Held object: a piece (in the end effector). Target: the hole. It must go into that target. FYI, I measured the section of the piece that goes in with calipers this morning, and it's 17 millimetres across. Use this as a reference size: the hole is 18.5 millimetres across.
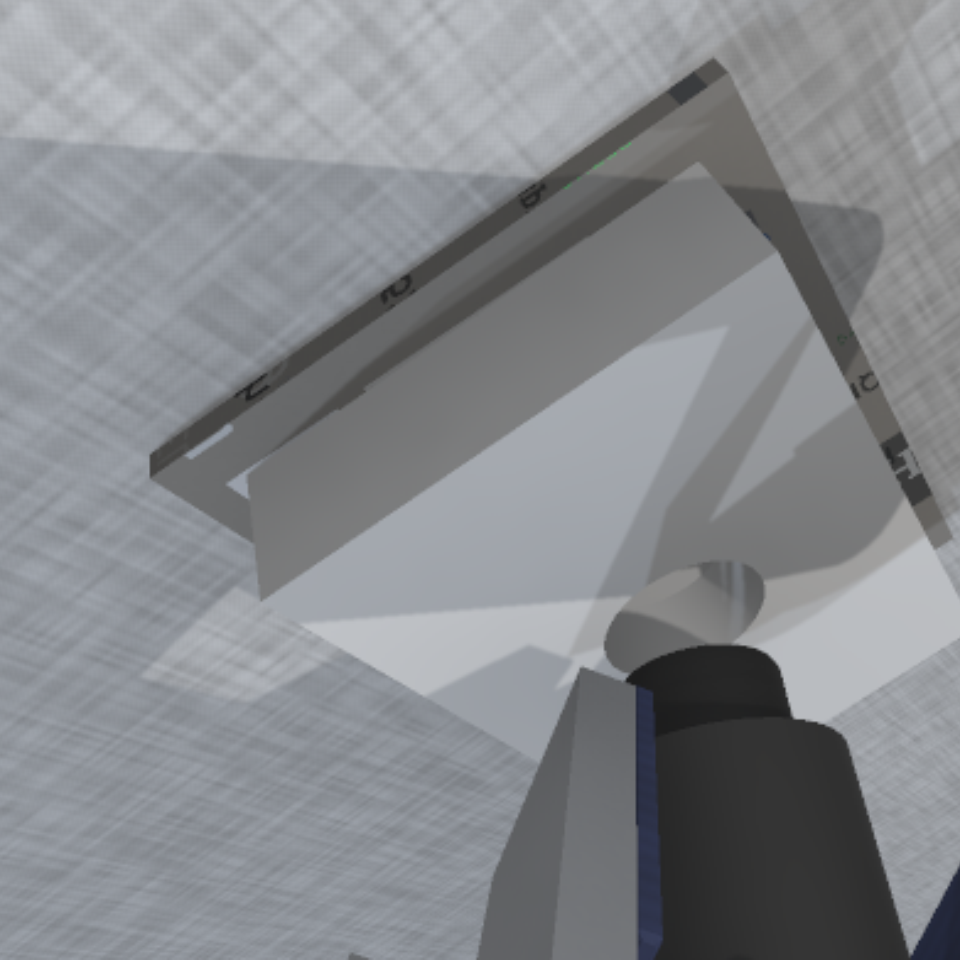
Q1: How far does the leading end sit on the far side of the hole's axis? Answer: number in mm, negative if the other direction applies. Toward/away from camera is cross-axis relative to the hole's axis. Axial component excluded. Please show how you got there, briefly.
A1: Leading end at (698, 681), hole at (686, 620)
Gap along the axis ≈ 5.5 mm
Pushed straight in, it lands at (677, 638)
Its miss has a component of 11.9 px away from the camera
Scale that way ≈ 4.99 px/mm
Offset = 11.9 / 4.99 = 2.4 mm
So: 2.4

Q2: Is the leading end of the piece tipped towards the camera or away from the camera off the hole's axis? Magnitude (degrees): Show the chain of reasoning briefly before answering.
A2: If it were straight, the piece would be seen about 62° from end-on
It's seen about 66° from end-on
Its back end leans 66 - 62 = 4° away from the camera, so its leading end points towards the camera
So: towards, 4°
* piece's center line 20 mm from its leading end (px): (740, 890)
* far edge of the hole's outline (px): (705, 660)
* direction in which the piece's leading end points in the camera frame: [-0.13, -0.74, 0.66]
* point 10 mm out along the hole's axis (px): (725, 700)
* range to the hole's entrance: 10.9 cm
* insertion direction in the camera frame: [-0.34, -0.61, 0.72]
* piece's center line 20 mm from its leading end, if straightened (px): (788, 868)
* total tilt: 14°
